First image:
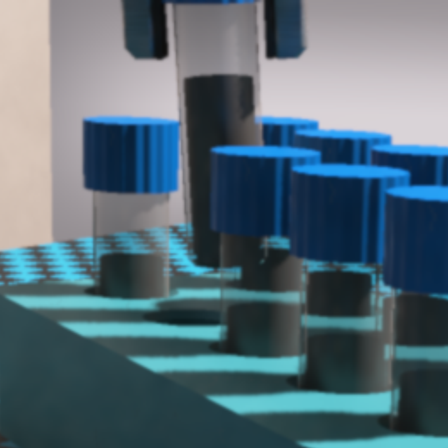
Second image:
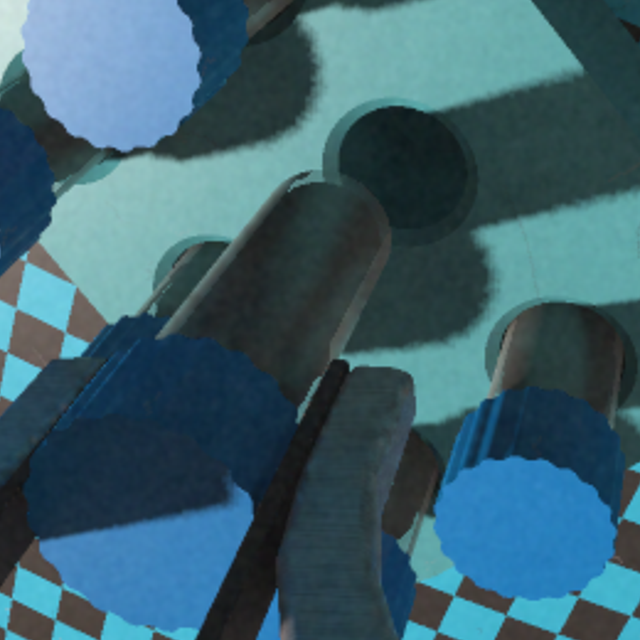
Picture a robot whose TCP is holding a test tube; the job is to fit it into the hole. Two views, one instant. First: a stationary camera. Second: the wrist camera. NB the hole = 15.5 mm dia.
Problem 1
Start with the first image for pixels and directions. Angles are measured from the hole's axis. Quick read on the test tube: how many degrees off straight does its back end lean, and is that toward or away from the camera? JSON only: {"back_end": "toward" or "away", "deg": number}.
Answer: {"back_end": "toward", "deg": 3}
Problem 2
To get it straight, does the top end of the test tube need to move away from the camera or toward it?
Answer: Away
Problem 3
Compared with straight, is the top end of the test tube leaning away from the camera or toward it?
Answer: Toward
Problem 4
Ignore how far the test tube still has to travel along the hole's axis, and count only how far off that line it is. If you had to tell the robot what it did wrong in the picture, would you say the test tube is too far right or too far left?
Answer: I'd say it's too far right.
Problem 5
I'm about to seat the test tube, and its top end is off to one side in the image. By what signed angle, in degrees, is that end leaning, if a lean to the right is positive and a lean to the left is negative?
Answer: -4°
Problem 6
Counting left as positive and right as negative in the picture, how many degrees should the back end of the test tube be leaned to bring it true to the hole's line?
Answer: -4°
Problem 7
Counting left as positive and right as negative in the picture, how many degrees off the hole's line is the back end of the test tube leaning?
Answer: 4°
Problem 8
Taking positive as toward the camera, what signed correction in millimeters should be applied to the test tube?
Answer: +1.3 mm
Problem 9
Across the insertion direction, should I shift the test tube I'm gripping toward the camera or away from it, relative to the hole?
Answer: I should shift it toward the camera.
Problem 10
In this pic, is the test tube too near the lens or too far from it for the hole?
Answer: Too far
